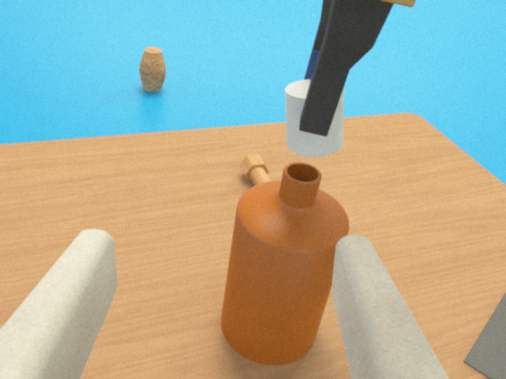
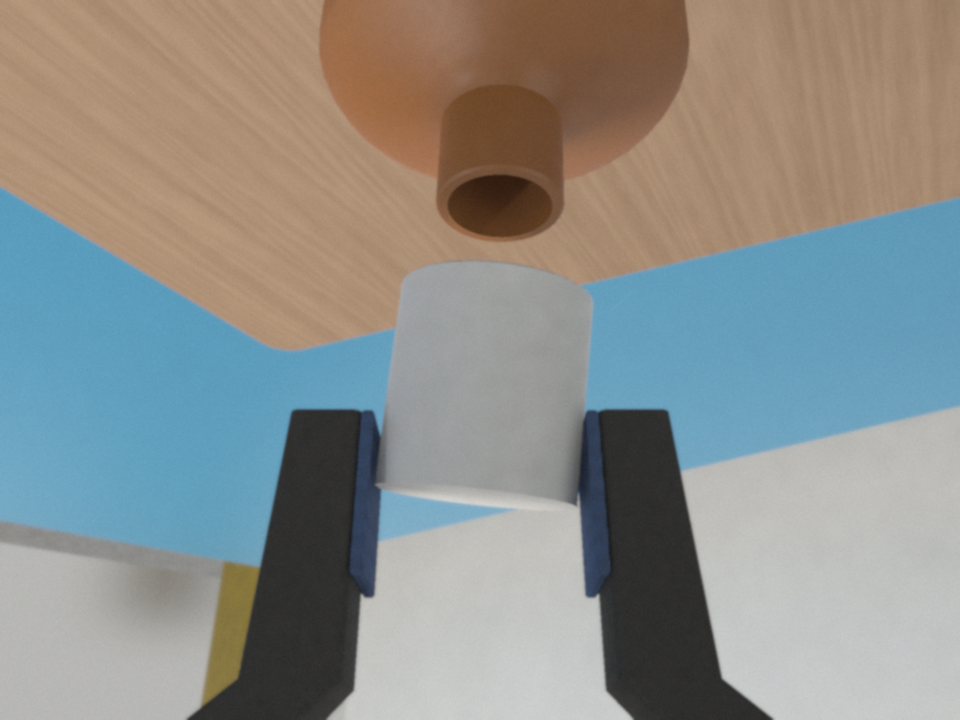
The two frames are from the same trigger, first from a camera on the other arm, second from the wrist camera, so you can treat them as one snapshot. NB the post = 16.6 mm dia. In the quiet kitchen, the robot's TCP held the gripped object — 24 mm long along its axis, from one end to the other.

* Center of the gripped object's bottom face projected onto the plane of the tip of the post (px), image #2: x=499, y=197
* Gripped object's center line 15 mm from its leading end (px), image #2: x=483, y=418

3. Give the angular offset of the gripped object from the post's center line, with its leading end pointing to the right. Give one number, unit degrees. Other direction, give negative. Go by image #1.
+11.4

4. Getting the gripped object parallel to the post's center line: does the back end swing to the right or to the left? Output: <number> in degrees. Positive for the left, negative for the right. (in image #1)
-11.4
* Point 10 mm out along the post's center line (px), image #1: x=307, y=152
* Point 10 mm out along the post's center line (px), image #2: x=498, y=273
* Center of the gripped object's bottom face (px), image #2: x=497, y=295

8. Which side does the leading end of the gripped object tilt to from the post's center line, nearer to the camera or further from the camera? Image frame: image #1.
Nearer

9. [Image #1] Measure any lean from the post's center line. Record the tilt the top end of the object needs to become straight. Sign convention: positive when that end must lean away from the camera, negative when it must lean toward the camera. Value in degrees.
-3.7°
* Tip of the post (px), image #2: x=499, y=207
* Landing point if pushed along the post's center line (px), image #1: x=307, y=173
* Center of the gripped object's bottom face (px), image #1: x=314, y=144
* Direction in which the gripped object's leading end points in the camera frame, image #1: [0.05, 0.86, 0.50]
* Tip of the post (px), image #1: x=302, y=172

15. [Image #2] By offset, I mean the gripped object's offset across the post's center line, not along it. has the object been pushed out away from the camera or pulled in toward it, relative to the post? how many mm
pulled in toward the camera, 2.2 mm
